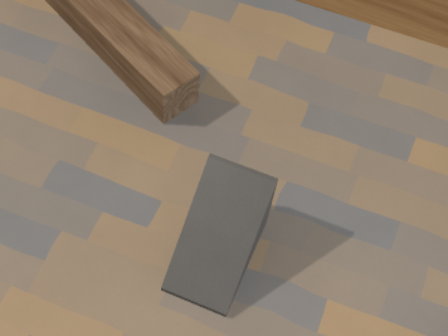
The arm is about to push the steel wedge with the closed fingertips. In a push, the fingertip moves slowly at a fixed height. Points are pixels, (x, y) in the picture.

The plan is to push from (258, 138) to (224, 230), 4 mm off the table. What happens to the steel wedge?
It slides along with almost no turn.
